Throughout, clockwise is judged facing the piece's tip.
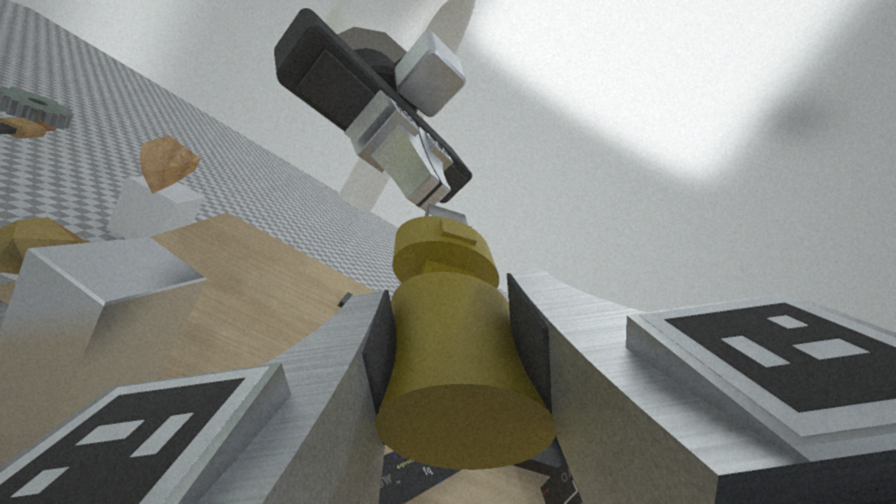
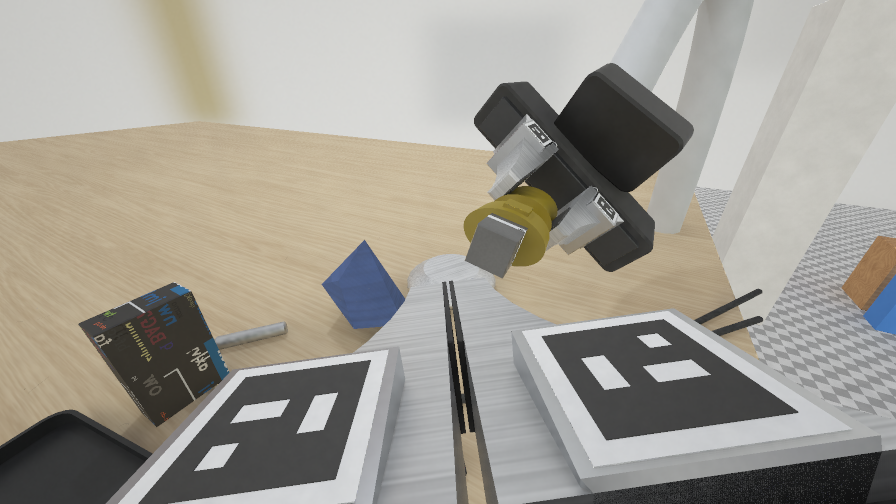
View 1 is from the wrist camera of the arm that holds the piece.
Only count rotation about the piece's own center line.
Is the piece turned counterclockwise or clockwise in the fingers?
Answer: Counterclockwise
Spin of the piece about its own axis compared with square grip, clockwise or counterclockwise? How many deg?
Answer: 26° counterclockwise
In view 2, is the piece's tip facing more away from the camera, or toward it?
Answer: Toward
